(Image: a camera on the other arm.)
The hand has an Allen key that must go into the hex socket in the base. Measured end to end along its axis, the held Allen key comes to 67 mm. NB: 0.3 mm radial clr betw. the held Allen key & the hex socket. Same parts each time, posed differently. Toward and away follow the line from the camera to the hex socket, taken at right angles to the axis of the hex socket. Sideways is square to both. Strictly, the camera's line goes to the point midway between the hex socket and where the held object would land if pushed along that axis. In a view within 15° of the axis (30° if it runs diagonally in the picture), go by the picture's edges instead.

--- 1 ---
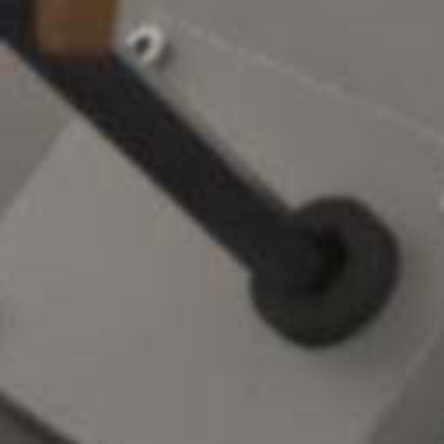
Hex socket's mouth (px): (313, 261)
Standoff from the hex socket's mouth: 1.3 mm

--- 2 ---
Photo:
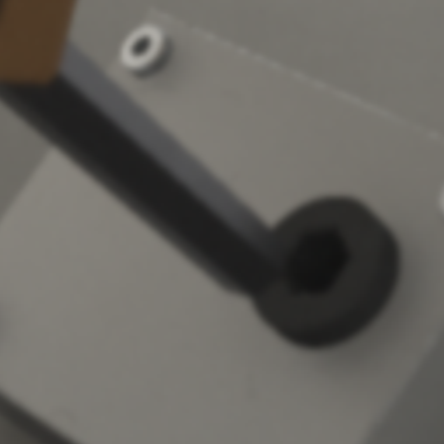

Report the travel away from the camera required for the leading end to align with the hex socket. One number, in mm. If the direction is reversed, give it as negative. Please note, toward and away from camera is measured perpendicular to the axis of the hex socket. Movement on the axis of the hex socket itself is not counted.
+3.9
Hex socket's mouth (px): (313, 261)
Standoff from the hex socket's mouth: 8.8 mm

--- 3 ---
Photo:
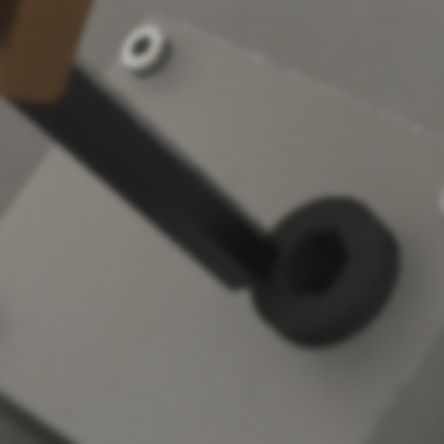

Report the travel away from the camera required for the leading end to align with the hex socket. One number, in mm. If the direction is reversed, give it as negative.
-5.8
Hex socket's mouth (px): (313, 261)
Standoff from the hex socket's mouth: 0.5 mm

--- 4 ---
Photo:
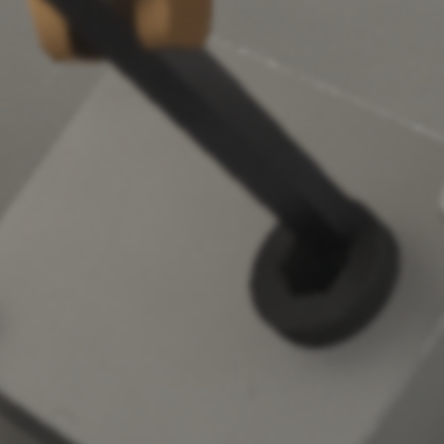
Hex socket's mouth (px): (313, 261)
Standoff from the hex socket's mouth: 0.6 mm
